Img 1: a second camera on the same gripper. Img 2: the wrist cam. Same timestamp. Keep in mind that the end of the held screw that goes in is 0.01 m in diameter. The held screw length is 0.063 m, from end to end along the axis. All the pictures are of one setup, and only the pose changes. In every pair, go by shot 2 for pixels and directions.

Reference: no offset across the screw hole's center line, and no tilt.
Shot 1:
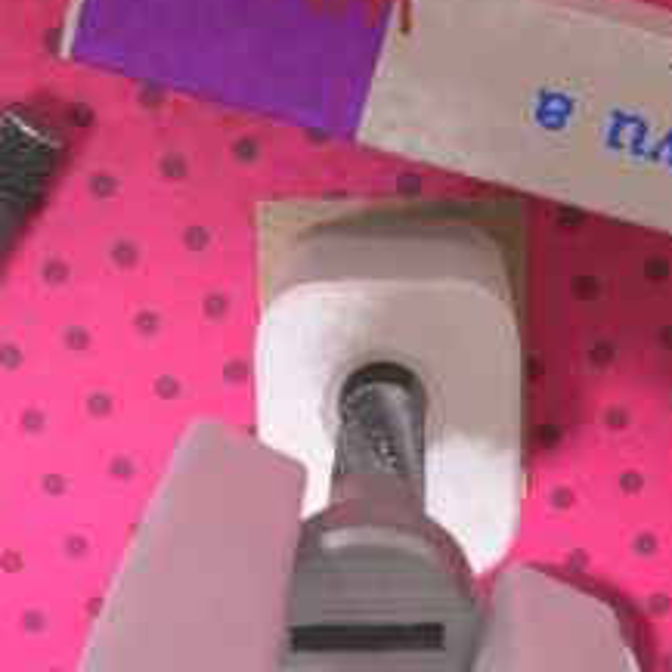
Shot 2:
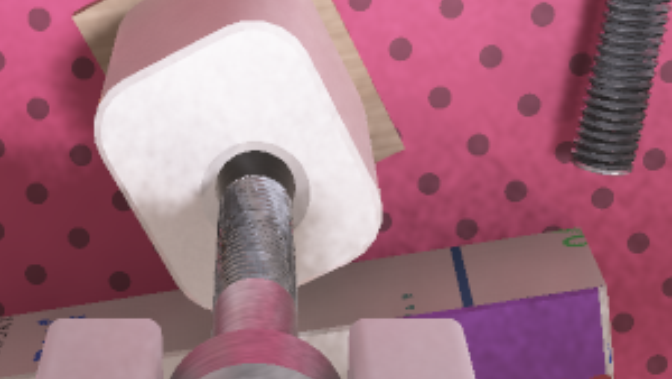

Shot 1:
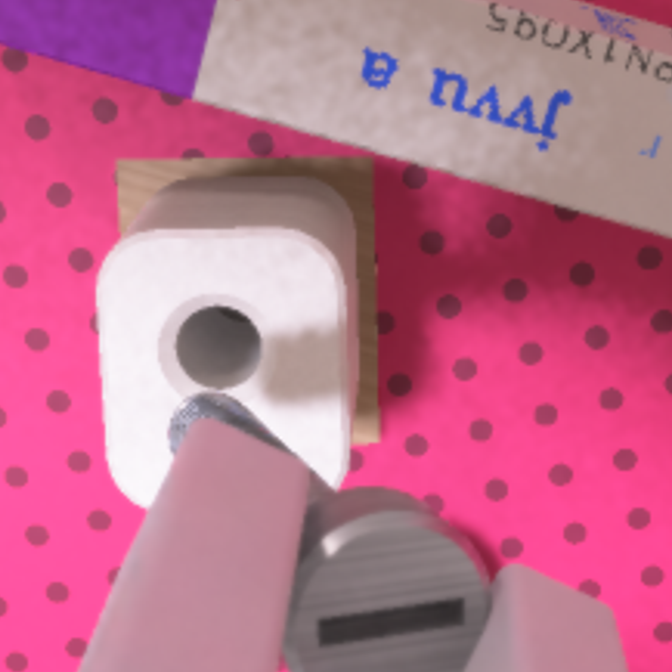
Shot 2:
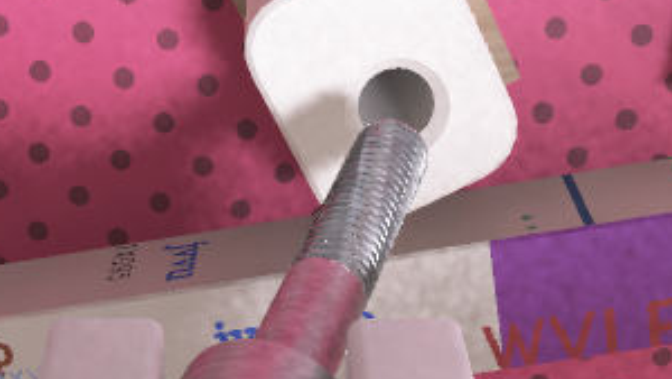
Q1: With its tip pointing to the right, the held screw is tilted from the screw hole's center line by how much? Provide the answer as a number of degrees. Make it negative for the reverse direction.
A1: +19
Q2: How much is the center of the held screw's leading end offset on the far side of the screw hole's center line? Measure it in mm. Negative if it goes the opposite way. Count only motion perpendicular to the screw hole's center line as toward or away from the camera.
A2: -3
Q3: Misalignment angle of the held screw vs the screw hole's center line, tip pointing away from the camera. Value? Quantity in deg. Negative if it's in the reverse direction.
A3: -6
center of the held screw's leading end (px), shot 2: x=391, y=152
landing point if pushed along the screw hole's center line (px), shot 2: x=379, y=93

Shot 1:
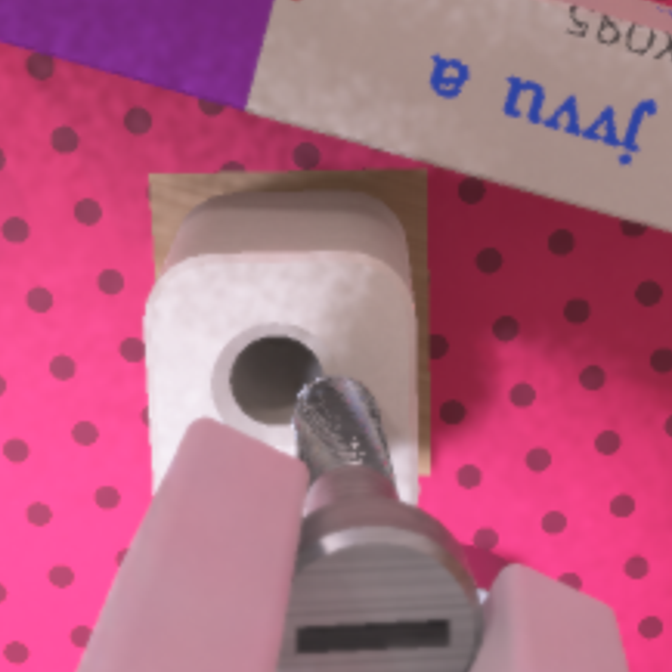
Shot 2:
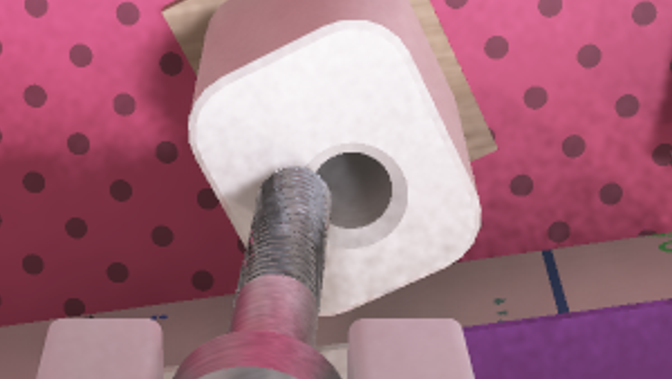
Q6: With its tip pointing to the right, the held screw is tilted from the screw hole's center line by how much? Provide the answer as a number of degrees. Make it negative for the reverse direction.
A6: +3
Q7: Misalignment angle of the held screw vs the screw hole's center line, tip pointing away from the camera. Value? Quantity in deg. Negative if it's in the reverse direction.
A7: -1
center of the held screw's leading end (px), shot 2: x=295, y=199
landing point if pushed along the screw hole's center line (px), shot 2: x=295, y=197

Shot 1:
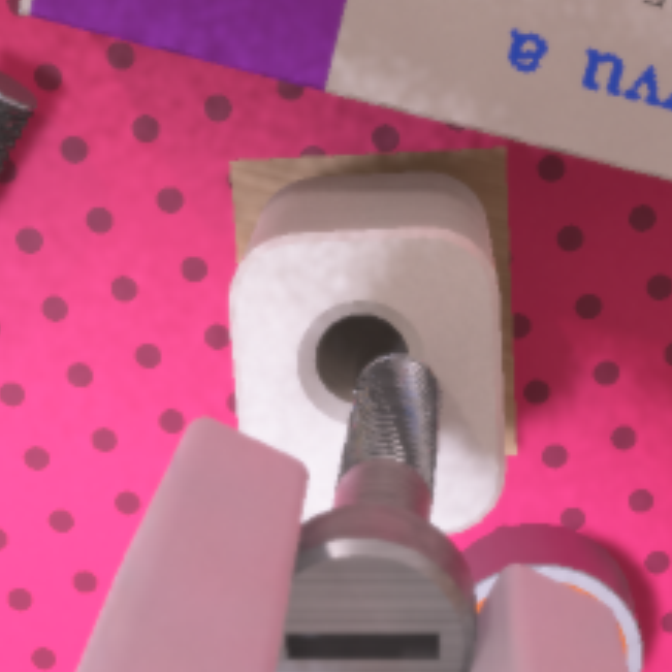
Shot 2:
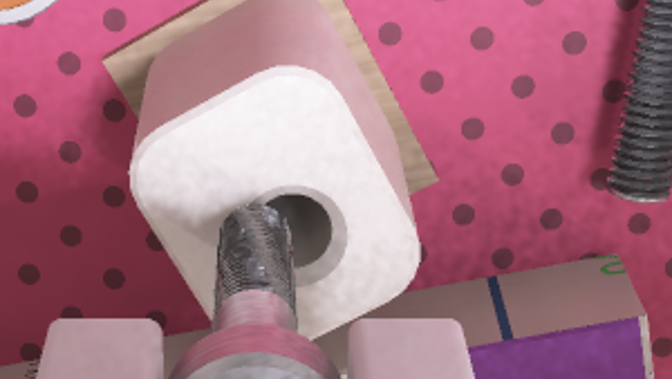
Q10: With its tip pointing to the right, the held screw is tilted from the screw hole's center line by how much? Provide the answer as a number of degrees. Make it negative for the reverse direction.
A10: 0
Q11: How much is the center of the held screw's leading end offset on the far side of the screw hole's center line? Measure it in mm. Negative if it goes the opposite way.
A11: -1
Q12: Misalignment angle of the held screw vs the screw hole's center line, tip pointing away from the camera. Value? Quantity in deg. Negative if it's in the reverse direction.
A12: +5
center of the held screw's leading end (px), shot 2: x=254, y=238
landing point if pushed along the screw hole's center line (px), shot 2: x=254, y=232

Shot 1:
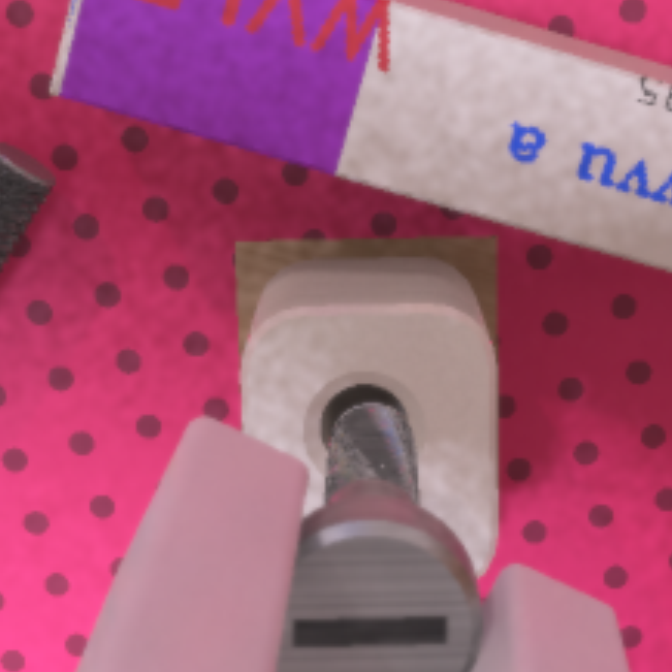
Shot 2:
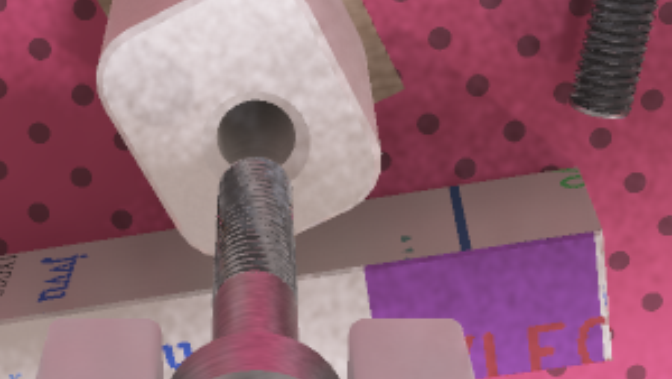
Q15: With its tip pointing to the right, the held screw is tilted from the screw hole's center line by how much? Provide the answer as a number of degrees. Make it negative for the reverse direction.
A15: 0
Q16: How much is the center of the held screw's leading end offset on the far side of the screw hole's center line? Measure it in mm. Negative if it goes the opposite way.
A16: +2
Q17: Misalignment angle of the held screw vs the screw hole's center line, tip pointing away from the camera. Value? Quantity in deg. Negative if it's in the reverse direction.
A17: +1
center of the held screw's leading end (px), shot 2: x=255, y=189
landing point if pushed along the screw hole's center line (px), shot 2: x=255, y=154

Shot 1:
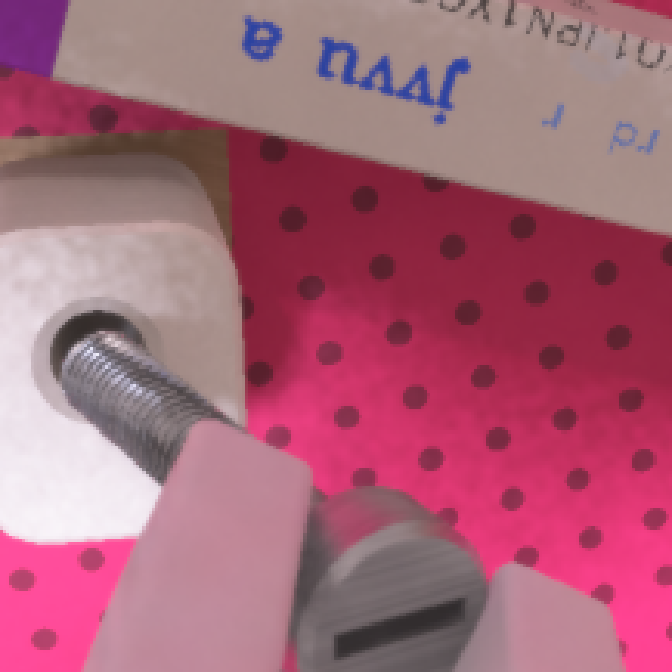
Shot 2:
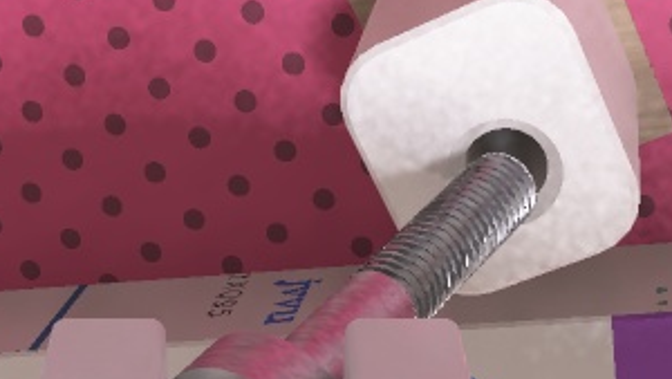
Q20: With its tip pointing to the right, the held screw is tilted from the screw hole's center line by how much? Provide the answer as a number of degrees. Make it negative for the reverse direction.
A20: +21
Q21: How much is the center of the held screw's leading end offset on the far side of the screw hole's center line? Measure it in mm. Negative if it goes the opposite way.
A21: 0
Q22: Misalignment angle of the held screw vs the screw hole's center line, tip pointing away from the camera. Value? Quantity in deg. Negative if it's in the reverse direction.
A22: -6
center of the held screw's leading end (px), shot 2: x=502, y=187
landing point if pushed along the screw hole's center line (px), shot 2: x=504, y=175
